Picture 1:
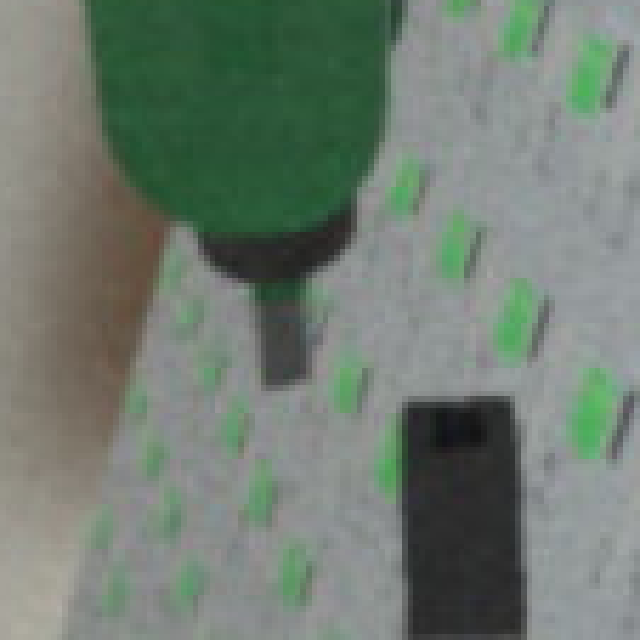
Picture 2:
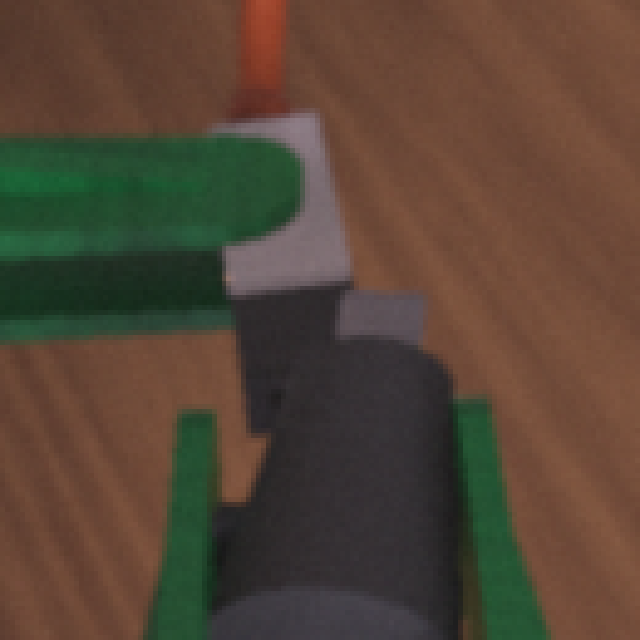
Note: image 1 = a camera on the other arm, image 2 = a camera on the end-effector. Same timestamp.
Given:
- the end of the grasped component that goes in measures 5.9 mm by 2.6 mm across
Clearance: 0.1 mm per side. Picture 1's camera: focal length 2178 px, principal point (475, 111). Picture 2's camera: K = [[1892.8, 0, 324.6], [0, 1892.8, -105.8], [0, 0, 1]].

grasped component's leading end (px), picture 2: (385, 306)

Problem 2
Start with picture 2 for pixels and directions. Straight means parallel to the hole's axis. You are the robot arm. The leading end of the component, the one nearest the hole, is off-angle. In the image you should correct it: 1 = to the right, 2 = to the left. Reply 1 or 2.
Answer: 2

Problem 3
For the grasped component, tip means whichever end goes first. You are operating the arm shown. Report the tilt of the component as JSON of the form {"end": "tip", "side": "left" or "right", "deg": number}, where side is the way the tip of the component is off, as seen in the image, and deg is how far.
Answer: {"end": "tip", "side": "right", "deg": 14}
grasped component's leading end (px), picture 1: (290, 360)
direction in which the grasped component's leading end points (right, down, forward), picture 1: [0.04, 0.88, 0.48]
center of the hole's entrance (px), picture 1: (458, 429)
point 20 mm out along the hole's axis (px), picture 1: (444, 52)
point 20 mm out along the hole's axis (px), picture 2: (346, 609)
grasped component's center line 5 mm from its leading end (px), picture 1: (282, 282)

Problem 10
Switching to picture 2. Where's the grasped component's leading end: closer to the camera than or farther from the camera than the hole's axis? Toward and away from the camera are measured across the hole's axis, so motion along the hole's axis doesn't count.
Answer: closer

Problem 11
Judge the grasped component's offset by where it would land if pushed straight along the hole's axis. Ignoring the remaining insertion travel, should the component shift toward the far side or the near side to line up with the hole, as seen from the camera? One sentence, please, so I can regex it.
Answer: It should shift toward the far side.

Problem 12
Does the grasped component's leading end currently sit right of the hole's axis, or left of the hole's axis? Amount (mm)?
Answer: right, 6.7 mm

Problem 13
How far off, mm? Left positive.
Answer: -6.7 mm
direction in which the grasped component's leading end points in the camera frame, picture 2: [0.13, -0.43, 0.90]
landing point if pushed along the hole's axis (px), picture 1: (292, 394)
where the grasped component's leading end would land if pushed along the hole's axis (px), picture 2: (381, 289)
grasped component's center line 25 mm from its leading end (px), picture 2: (343, 573)
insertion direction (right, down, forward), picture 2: [-0.12, -0.42, 0.90]
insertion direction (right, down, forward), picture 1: [0.03, 0.97, 0.25]
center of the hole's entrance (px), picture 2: (309, 400)
